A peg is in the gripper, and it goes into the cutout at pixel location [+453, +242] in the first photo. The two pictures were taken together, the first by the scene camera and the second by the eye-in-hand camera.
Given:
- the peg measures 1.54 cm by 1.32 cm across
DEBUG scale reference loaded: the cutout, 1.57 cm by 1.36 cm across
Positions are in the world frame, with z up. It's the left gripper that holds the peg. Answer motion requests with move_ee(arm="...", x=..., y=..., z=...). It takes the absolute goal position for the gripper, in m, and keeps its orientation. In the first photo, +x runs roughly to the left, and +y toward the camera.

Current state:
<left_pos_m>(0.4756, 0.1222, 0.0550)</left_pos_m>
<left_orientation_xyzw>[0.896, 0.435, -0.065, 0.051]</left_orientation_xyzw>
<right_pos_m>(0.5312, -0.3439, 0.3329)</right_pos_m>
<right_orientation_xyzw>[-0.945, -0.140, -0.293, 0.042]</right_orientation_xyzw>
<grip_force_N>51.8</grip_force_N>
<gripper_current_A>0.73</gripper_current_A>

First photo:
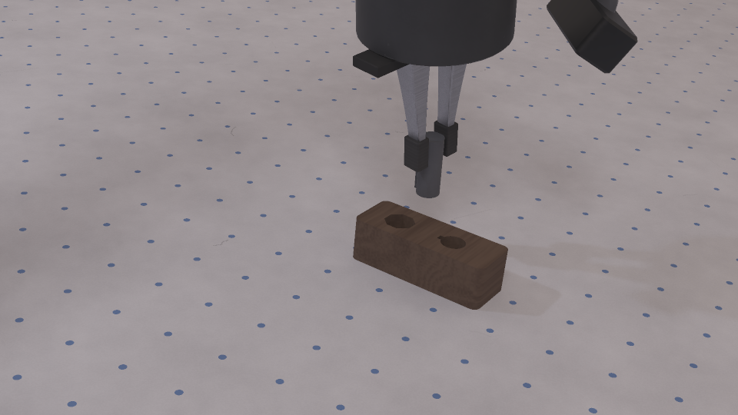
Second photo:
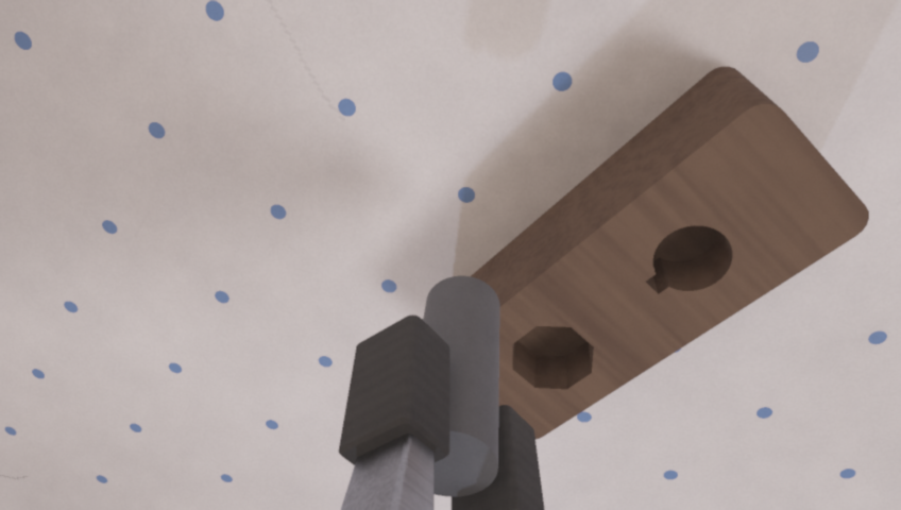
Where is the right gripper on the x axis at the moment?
0.5312
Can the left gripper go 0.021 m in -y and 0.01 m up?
move_ee(arm="left", x=0.4756, y=0.1012, z=0.0650)
